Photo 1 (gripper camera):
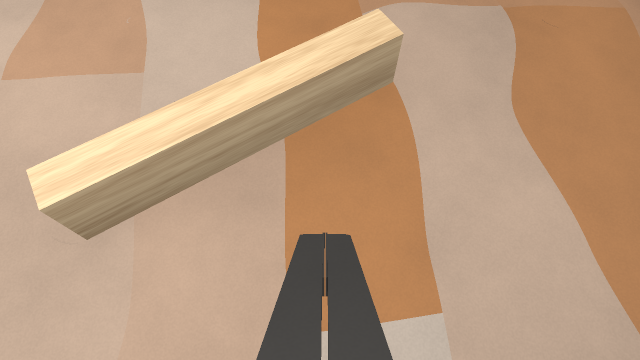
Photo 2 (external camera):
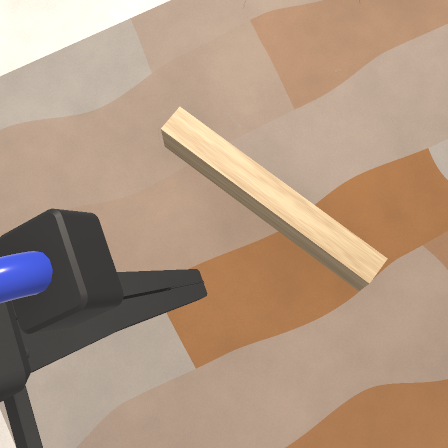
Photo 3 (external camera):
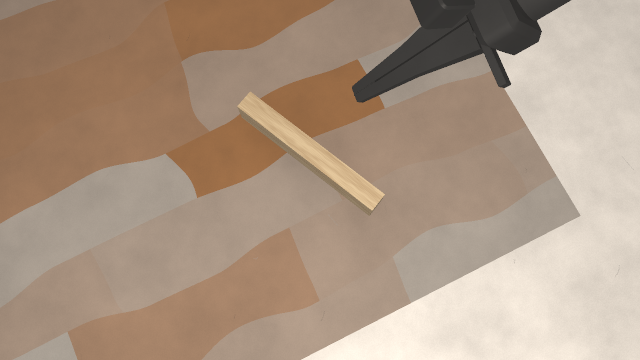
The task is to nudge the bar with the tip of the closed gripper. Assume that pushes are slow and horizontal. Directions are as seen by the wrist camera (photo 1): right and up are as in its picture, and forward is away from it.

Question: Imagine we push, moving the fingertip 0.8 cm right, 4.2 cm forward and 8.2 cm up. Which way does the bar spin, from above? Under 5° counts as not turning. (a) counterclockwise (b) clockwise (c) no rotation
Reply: a

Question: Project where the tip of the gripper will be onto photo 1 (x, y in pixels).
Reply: (343, 27)

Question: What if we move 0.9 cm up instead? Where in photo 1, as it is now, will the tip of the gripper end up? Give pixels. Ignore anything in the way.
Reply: (325, 212)

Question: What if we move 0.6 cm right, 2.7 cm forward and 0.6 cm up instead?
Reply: (340, 213)
